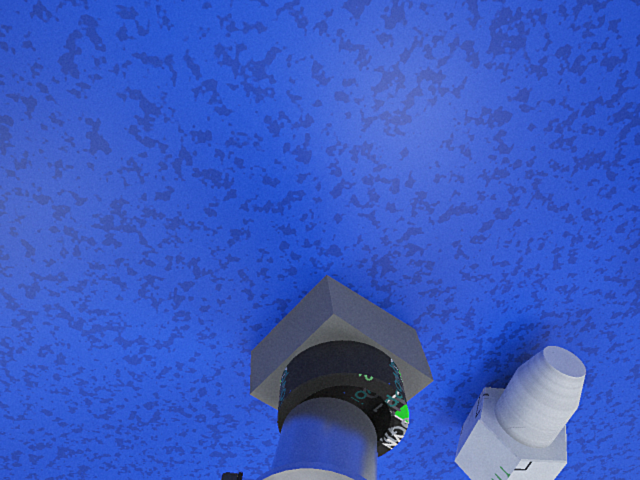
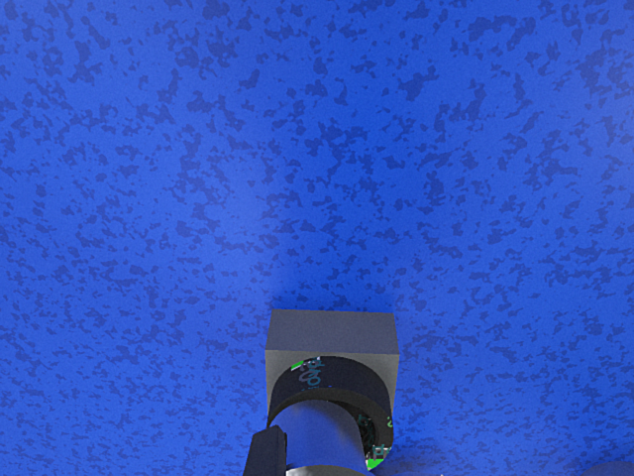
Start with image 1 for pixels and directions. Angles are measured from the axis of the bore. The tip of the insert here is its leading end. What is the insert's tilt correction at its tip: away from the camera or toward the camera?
The tip needs 12° toward the camera.
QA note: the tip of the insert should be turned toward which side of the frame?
Left
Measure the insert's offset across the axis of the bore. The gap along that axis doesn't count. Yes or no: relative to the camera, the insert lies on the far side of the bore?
Yes
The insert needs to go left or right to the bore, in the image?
Right
